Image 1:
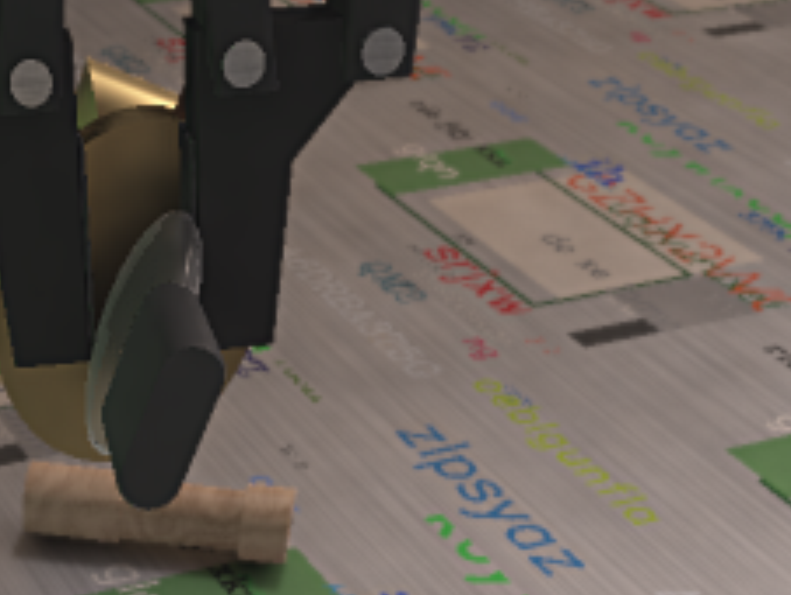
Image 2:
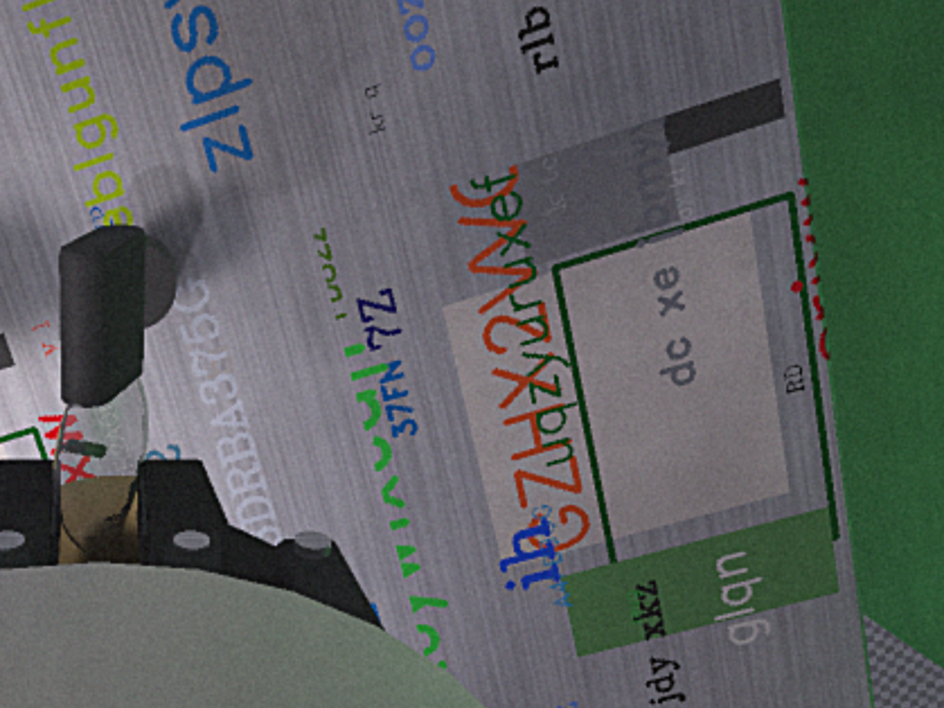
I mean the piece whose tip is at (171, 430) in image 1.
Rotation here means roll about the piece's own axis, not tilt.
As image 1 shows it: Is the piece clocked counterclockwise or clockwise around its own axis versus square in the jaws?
Clockwise
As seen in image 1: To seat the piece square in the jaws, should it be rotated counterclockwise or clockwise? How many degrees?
24.0° counterclockwise
